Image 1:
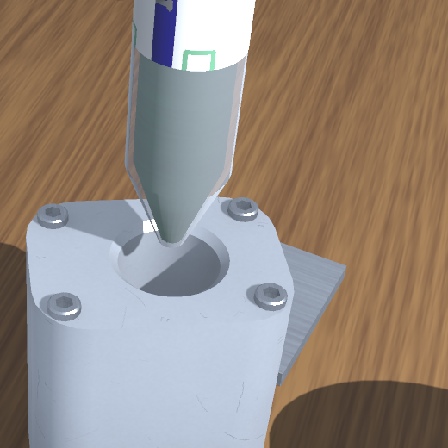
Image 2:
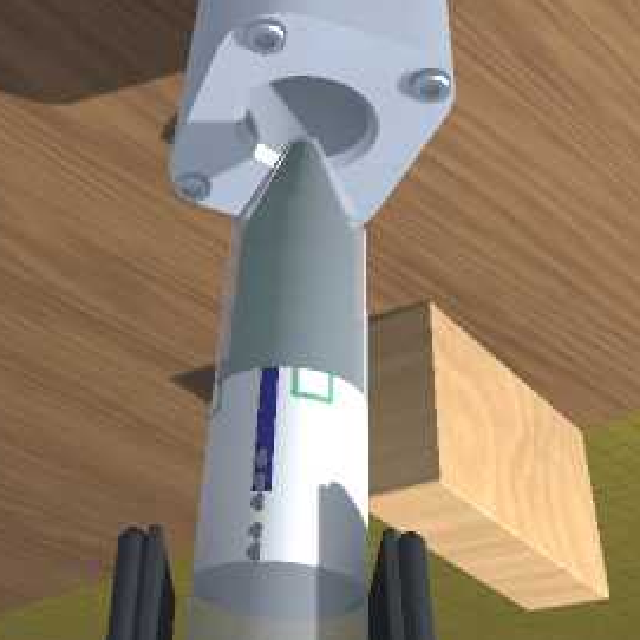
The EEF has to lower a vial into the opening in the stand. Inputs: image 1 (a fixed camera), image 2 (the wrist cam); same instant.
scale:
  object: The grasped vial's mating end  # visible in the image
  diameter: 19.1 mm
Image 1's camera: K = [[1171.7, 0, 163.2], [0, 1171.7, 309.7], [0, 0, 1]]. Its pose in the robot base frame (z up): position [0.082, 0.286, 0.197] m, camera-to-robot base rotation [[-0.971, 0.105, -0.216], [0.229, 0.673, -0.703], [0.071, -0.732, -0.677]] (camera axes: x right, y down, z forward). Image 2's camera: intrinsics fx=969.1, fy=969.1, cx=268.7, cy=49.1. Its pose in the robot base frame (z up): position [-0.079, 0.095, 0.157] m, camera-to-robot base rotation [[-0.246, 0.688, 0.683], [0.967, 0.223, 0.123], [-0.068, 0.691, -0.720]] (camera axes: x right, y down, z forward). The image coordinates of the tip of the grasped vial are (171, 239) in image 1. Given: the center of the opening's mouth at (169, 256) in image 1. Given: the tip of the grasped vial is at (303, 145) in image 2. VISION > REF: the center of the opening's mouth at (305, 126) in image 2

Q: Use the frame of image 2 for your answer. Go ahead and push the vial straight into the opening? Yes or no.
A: Yes. It's lined up and straight, so guide it straight in.
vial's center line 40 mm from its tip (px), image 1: (189, 51)
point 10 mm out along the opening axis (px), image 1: (173, 214)
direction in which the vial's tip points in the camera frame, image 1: [-0.07, 0.73, 0.68]
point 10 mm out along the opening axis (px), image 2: (303, 176)
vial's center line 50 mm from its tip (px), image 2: (286, 468)
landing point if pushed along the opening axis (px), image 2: (304, 126)
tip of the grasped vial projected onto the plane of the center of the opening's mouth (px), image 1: (169, 255)
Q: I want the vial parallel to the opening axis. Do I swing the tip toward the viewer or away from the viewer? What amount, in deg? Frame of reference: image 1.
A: toward, 0.1°
